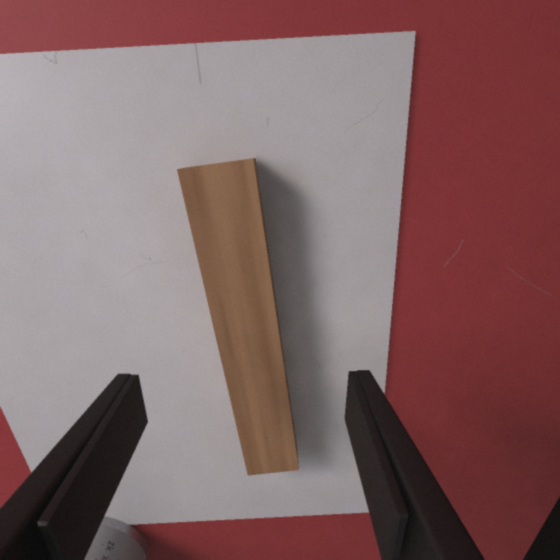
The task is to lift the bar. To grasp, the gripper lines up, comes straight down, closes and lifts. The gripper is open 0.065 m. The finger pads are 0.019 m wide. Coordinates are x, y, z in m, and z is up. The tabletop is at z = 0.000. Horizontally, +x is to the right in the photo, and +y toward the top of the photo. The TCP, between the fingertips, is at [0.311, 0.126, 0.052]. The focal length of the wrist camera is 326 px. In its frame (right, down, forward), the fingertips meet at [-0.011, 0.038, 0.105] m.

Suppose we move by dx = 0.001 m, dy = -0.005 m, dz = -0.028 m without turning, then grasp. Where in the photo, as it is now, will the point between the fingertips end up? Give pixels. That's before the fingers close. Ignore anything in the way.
[253, 356]

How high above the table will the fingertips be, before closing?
0.024 m

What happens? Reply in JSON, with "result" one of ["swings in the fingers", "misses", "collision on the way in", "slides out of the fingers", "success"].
{"result": "misses"}
